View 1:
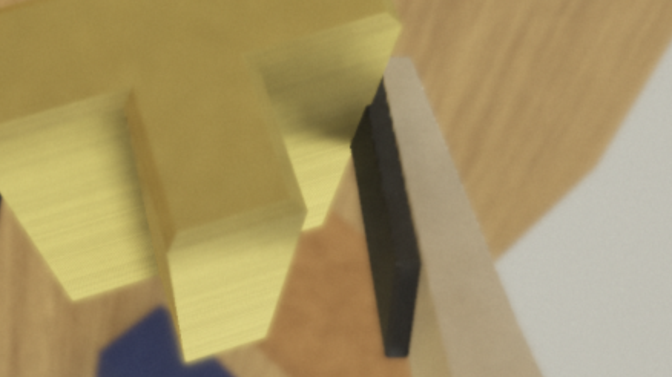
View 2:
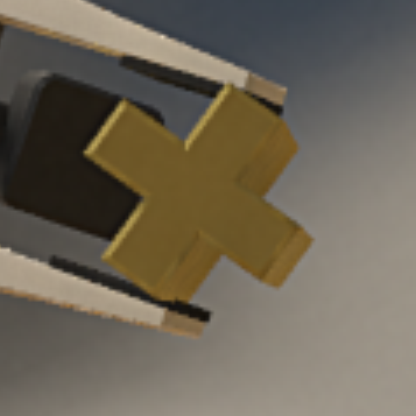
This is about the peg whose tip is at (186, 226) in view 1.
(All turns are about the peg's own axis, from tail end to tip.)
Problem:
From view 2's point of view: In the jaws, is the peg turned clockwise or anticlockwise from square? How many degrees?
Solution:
Clockwise, 16 degrees
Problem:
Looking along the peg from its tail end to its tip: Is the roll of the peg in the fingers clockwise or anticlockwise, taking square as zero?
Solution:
Anticlockwise
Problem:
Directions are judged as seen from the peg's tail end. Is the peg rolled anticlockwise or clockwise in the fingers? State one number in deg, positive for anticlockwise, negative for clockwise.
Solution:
+16
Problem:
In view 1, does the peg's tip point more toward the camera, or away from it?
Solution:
Away
